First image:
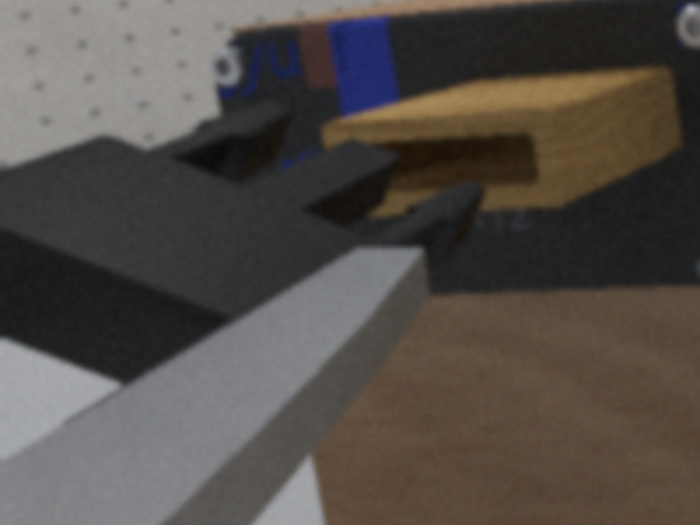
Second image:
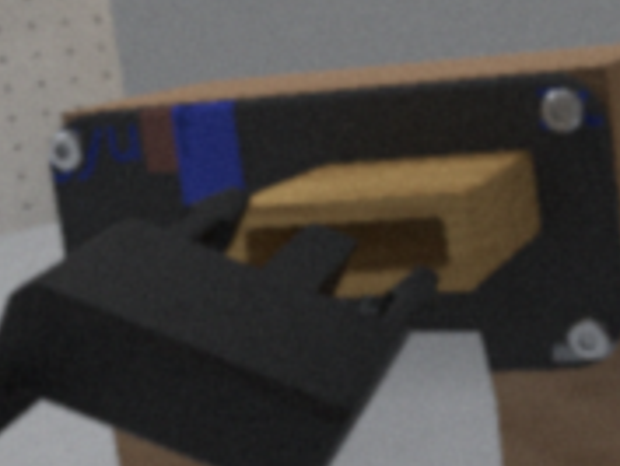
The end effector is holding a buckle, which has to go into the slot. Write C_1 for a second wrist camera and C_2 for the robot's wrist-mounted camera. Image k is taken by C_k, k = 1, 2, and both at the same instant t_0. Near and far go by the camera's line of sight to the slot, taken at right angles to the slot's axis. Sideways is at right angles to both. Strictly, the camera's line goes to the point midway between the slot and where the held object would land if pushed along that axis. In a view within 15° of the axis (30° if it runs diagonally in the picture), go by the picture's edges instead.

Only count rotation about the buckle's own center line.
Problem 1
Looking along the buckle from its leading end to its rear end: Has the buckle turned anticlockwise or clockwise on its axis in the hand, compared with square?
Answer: anticlockwise

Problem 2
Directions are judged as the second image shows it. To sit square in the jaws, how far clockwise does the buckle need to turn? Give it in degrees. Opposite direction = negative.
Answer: -25
